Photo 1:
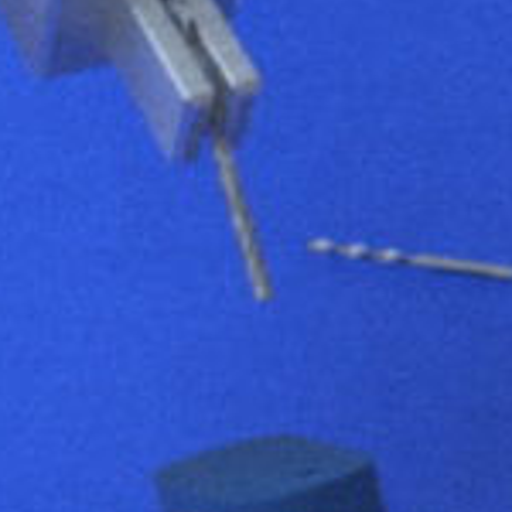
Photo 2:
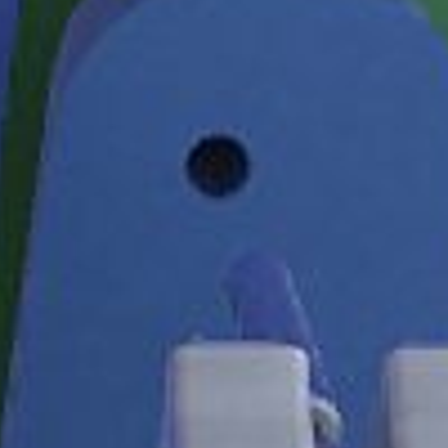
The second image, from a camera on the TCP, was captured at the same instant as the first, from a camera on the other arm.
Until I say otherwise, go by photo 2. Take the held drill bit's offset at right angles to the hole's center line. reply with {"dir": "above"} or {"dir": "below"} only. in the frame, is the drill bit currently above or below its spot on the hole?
{"dir": "above"}
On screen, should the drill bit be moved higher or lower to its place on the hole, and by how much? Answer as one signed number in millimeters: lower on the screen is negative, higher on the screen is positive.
-1 mm
